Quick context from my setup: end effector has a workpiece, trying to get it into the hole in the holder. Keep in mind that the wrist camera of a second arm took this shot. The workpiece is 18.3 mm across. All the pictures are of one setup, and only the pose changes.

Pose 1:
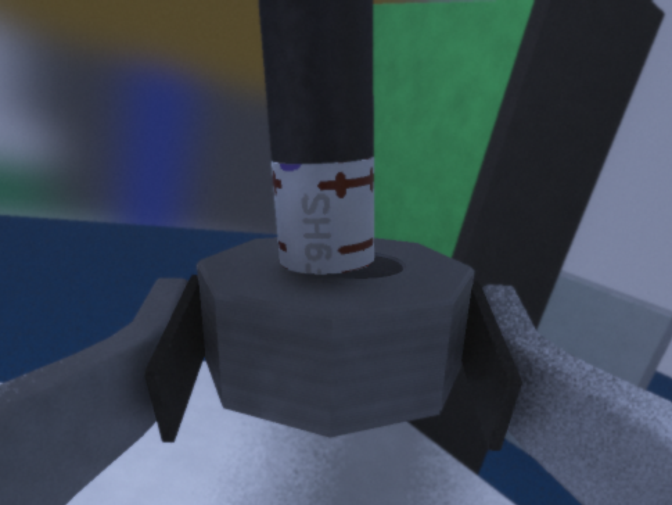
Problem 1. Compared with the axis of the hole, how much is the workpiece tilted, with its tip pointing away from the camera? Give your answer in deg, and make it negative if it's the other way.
1
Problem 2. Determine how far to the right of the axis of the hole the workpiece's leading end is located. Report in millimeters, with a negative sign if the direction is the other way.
-5.7
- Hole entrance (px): (355,263)
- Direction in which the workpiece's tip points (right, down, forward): [0.04, 0.91, 0.41]

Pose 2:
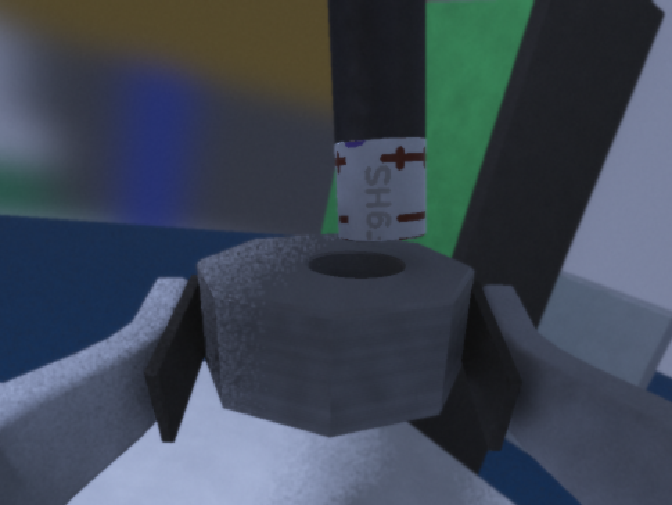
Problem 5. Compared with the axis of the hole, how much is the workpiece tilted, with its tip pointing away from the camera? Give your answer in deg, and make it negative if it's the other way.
-6
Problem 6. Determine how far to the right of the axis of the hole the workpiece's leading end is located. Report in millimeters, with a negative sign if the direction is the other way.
5.3
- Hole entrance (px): (355,263)
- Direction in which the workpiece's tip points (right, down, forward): [0.05, 0.96, 0.29]

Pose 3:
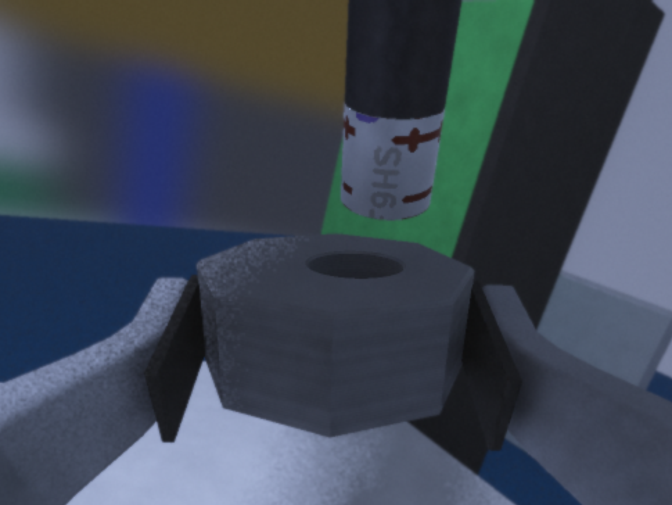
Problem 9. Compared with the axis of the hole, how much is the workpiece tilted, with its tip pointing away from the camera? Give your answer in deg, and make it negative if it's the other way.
16
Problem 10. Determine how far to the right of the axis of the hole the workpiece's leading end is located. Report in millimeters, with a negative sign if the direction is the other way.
5.5
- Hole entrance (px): (355,263)
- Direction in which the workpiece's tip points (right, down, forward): [-0.02, 0.77, 0.64]

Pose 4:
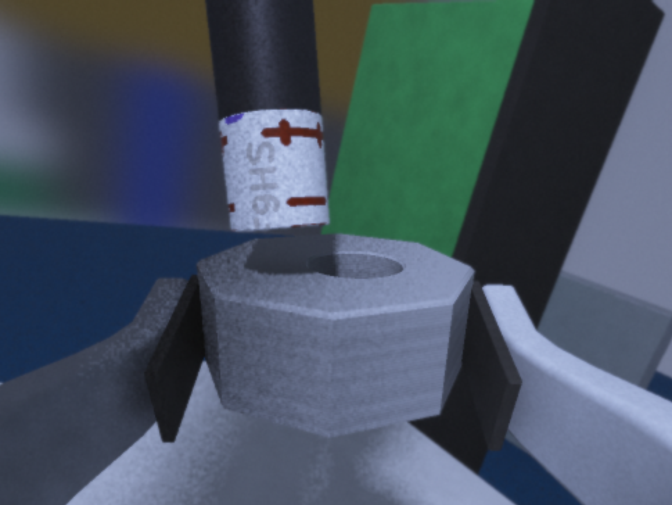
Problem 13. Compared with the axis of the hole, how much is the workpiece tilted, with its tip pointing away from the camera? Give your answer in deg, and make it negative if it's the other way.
-12
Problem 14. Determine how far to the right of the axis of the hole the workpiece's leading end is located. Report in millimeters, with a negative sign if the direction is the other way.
-14.8
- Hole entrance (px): (355,263)
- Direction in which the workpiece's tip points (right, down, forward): [0.08, 0.97, 0.21]

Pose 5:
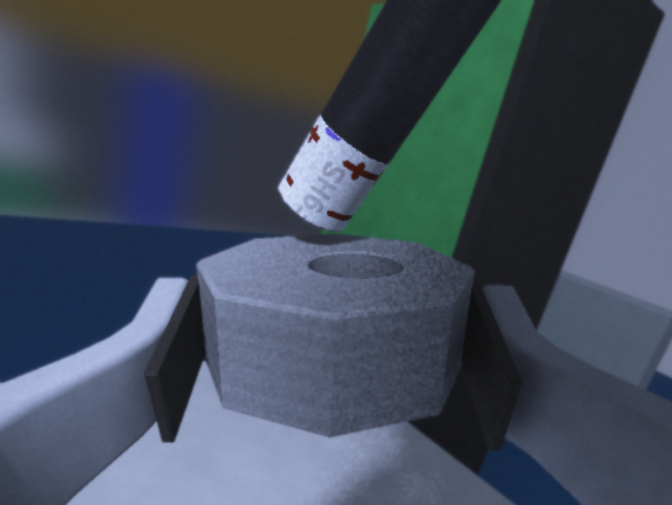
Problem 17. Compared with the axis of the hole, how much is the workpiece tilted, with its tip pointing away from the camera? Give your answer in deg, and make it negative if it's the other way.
12
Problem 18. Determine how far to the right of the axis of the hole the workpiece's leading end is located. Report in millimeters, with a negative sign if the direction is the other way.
-10.1
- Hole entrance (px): (355,263)
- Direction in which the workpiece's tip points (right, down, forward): [-0.53, 0.69, 0.50]

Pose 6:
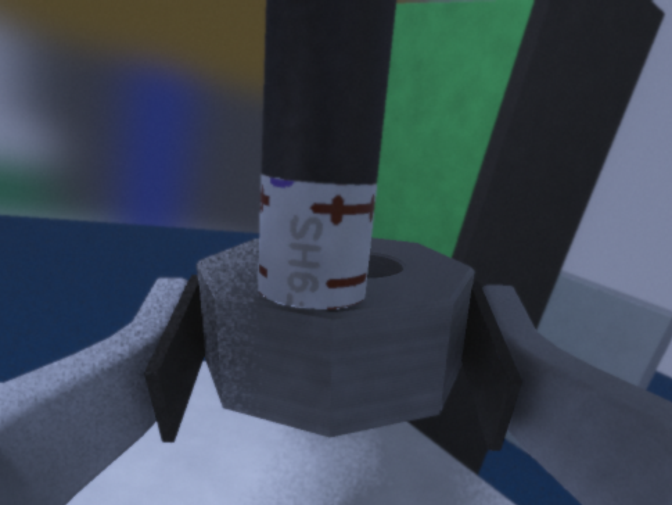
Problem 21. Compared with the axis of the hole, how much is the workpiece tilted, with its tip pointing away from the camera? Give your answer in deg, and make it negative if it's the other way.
-2
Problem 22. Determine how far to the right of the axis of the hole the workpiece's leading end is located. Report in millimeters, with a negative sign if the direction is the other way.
-8.1
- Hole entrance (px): (355,263)
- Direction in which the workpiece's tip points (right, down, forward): [-0.08, 0.93, 0.37]

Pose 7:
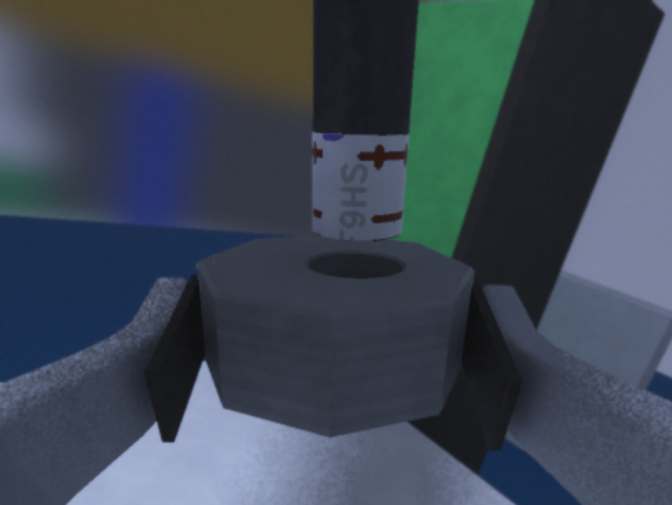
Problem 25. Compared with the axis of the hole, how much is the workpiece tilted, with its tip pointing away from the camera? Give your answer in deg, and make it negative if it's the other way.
0
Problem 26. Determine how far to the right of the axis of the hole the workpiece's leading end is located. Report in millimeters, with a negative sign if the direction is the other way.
0.0
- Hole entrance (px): (355,263)
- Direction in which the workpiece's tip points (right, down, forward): [-0.02, 0.92, 0.40]

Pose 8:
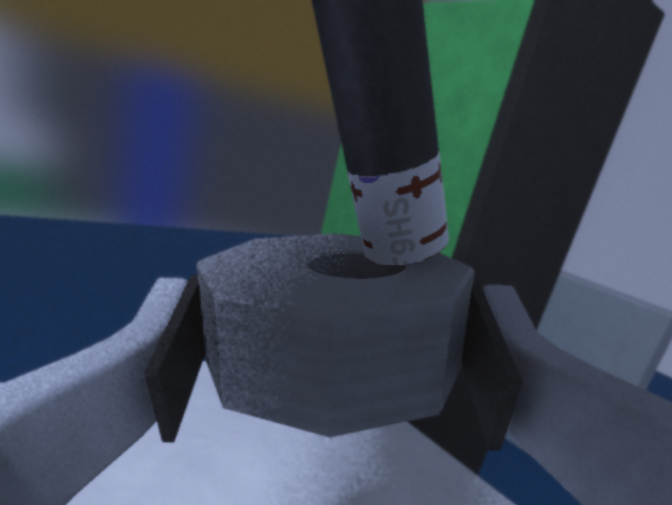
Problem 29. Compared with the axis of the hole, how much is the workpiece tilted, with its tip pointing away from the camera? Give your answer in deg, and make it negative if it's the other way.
11
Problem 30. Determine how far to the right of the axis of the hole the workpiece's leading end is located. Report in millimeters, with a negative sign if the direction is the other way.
10.6
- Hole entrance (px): (355,263)
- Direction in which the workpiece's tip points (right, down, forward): [0.22, 0.81, 0.54]
